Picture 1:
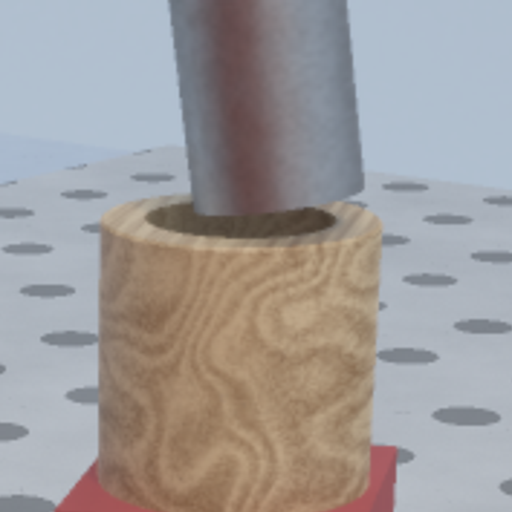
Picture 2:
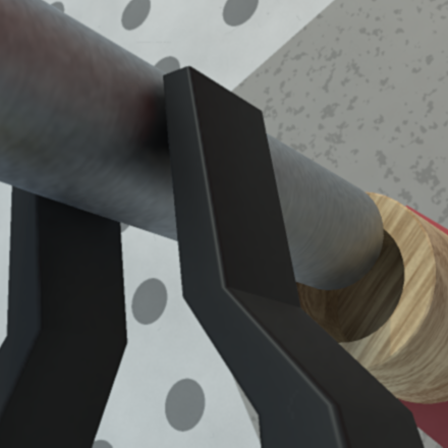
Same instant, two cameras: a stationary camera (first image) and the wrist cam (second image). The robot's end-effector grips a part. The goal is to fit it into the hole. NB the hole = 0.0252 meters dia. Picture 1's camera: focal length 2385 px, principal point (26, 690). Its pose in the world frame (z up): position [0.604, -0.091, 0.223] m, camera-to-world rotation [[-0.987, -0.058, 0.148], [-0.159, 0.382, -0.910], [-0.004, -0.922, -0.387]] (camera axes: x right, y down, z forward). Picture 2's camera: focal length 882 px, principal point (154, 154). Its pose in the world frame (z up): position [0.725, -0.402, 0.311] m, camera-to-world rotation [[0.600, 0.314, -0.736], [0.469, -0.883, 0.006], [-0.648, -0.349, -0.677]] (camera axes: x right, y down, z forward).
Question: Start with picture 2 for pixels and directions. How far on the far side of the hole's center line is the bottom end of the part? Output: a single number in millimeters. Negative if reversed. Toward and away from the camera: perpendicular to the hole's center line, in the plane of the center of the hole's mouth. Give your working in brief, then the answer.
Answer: Picture 2: leading end at (330, 235), hole at (345, 279)
Picture 1: leading end at (278, 198), hole at (240, 218)
Let g be the gap along the axis, d the offset away from picture 2's camera, and s the offset downward in picture 2
s ≈ -6.4 mm
In picture 2 it looks 6.4 mm out along the axis: 0.54 g + 0.84 d + 0.03 s = 6.4
In picture 1 it looks 2.5 mm out along the axis: 0.98 g - 0.01 d + 0.2 s = 2.5
Solving: g = 3.9 mm, d = 5.3 mm
Answer: 5.3
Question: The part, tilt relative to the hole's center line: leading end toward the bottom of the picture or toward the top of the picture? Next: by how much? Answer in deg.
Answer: 2° up
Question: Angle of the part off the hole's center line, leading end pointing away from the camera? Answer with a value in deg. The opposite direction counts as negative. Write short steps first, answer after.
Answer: Leading end at (330, 235)
50 mm back along its center line: (197, 174)
If it were straight, that would be at (172, 146)
The difference has a component of 32.4 px nearer to the camera
At about 4.41 px/mm, that's 32.4 / 4.41 = 7.3 mm
Its back end leans asin(7.3 / 50) = 8° that way, so its leading end points further from the camera
Answer: 8
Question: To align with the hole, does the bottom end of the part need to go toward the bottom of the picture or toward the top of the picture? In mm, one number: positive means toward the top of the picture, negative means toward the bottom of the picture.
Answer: -6.4
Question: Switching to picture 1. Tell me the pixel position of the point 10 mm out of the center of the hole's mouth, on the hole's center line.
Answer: (243, 141)
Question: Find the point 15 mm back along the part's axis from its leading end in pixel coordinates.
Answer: (266, 80)
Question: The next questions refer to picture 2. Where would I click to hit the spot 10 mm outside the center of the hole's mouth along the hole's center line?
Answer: (319, 266)
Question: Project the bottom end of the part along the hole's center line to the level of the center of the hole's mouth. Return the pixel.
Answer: (340, 240)
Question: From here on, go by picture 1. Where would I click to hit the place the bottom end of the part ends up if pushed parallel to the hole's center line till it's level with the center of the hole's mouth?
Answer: (277, 229)
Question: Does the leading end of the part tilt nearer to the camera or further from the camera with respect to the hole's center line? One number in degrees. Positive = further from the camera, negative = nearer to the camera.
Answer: -3
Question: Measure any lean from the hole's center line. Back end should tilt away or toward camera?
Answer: toward
